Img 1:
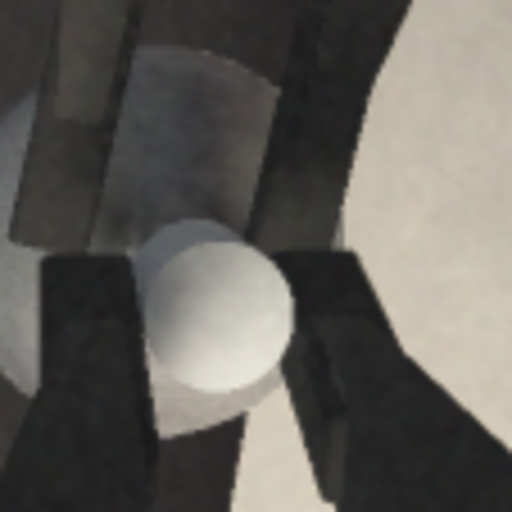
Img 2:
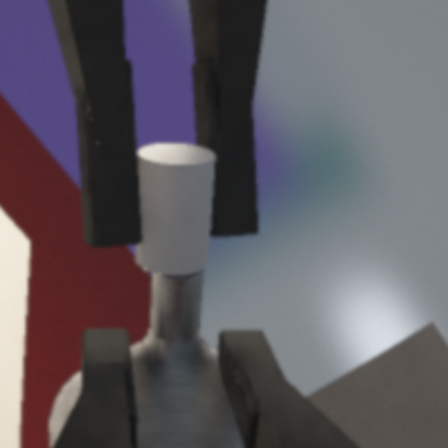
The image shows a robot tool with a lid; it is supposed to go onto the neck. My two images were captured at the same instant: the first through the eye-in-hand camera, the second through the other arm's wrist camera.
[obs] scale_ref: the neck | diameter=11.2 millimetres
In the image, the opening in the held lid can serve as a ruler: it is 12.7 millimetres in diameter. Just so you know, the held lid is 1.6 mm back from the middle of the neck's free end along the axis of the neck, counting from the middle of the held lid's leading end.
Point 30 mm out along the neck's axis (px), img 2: [185, 132]

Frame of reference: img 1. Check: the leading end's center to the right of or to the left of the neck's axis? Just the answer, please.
Right

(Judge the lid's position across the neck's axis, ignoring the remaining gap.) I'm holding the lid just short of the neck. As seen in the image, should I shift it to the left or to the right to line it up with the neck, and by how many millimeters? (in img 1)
To the left, 1.7 mm
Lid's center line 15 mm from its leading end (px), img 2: [174, 195]
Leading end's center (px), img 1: [194, 284]
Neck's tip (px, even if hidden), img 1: [178, 282]
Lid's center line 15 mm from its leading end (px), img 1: [208, 303]
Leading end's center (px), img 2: [171, 261]
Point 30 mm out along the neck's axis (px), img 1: [207, 324]
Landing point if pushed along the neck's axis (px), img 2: [171, 267]
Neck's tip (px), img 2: [178, 267]

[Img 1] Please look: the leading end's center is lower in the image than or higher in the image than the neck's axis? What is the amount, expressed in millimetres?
0.0 mm
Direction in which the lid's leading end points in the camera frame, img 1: [-0.04, -0.07, 1.00]
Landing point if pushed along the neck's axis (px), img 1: [193, 282]
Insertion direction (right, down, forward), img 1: [-0.04, -0.07, 1.00]

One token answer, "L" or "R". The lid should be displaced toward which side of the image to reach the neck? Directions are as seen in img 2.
R

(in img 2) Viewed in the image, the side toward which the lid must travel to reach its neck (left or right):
Right
